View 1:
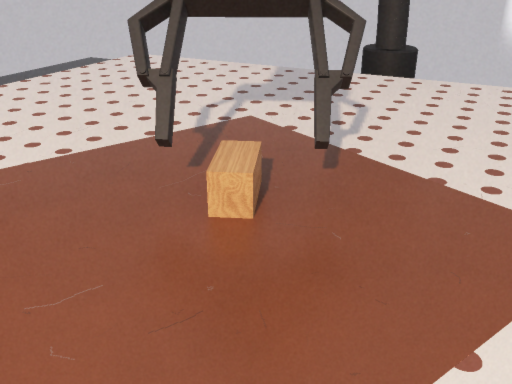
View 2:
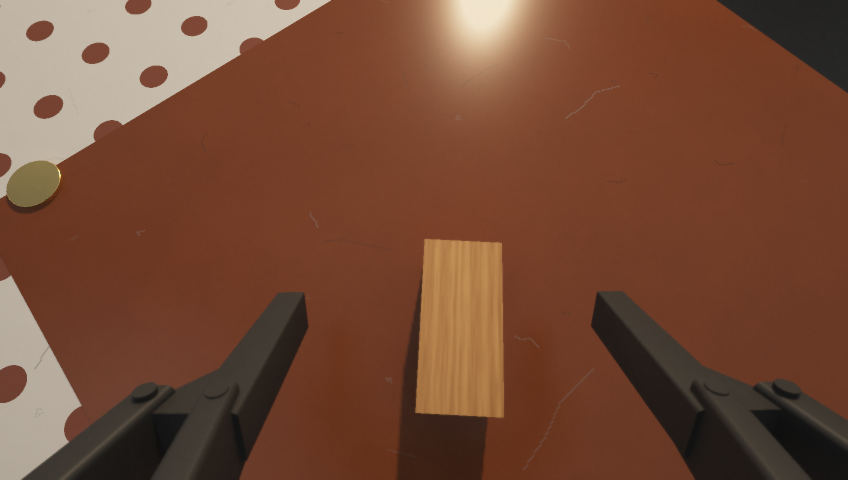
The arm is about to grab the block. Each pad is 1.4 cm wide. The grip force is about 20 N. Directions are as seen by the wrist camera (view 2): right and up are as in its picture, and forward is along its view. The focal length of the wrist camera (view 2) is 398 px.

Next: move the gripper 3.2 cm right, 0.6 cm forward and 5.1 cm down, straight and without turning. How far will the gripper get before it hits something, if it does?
All the way

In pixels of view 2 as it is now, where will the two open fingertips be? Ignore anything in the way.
(405, 454) and (679, 452)
